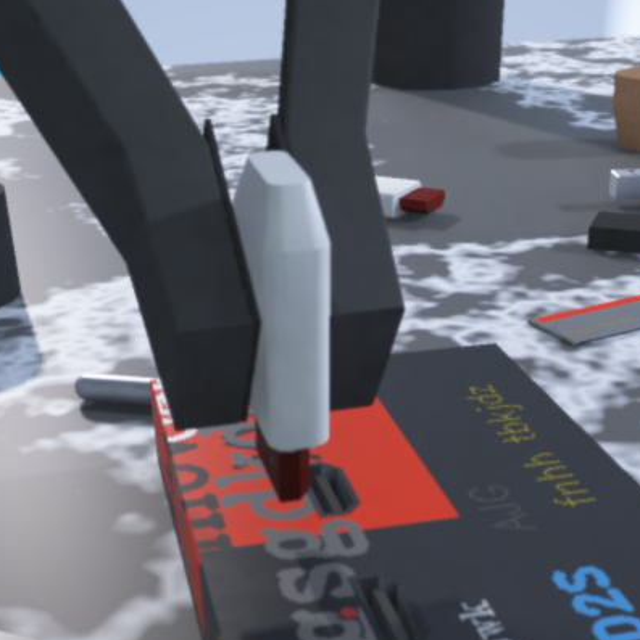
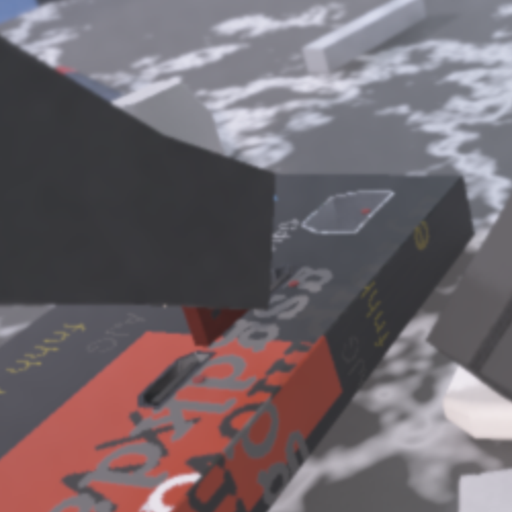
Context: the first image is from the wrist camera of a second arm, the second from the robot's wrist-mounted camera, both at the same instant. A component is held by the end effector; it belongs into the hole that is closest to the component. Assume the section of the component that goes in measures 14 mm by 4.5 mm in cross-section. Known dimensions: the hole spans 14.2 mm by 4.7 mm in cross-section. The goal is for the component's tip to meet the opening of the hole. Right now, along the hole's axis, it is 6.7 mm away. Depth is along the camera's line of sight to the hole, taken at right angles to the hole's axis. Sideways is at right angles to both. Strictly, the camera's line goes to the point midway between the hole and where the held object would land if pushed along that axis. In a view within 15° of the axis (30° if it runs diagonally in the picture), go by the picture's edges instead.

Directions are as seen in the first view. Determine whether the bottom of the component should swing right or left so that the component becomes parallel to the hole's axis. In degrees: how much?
1 degree right
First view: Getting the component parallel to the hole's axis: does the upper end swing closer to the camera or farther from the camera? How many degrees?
3 degrees farther
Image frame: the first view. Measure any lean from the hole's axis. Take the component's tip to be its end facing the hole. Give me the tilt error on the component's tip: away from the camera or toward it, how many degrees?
Away from the camera, 3°
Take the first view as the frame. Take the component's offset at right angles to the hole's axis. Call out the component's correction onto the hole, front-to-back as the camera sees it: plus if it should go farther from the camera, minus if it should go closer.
+8.3 mm
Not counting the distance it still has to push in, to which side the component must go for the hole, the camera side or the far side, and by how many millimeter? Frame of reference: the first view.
To the far side, 8.3 mm.
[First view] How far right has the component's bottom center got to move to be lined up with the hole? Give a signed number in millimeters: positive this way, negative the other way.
6.1
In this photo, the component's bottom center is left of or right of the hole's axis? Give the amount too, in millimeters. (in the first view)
6.1 mm left
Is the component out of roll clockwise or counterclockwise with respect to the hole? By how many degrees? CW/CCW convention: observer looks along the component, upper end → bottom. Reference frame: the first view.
2 degrees counterclockwise
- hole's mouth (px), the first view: [328, 487]
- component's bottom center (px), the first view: [284, 474]
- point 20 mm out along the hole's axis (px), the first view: [327, 355]
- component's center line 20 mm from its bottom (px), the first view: [281, 334]
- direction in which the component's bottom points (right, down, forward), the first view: [0.01, 0.81, 0.58]
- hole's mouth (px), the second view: [173, 378]
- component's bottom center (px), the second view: [222, 325]
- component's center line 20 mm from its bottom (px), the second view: [186, 216]
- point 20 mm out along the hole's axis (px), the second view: [129, 277]
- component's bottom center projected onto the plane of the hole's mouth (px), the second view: [234, 357]
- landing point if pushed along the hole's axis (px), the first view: [285, 518]
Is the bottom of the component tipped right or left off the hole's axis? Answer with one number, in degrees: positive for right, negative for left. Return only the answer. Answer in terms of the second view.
-2
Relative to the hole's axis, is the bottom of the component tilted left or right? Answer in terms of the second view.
left
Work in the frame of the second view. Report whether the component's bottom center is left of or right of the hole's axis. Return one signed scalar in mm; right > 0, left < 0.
10.3
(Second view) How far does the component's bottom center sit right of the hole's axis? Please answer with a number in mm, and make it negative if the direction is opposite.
10.3
